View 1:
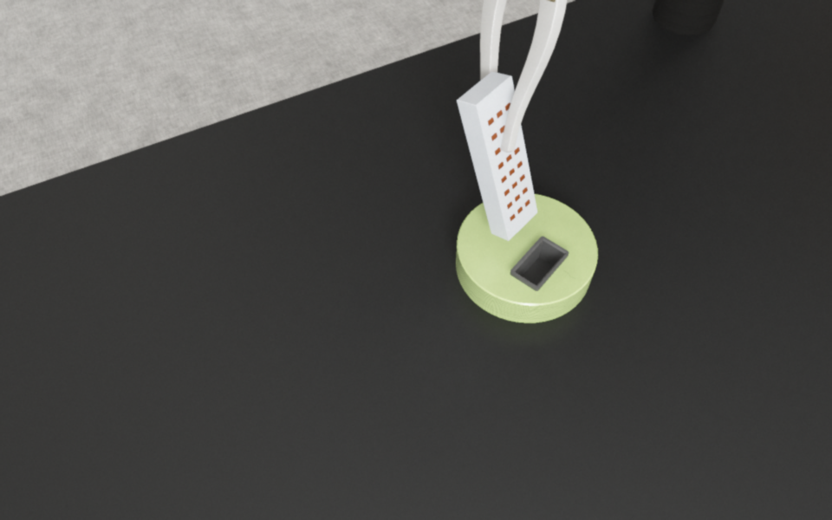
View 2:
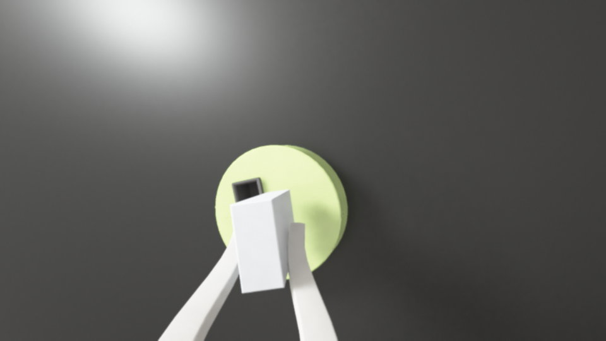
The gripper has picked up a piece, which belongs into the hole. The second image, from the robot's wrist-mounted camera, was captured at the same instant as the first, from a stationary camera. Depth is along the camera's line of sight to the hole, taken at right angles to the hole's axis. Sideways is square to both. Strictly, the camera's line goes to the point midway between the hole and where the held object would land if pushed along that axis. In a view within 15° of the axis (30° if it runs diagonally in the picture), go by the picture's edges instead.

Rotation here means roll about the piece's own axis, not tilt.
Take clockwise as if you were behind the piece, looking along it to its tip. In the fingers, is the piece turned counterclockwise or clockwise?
counterclockwise
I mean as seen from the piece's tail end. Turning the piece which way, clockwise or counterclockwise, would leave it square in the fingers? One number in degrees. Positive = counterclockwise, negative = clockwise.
-9
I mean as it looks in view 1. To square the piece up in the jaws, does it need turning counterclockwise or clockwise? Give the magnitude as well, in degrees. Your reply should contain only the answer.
9° clockwise
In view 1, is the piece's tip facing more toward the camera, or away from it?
away
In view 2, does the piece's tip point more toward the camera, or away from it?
away
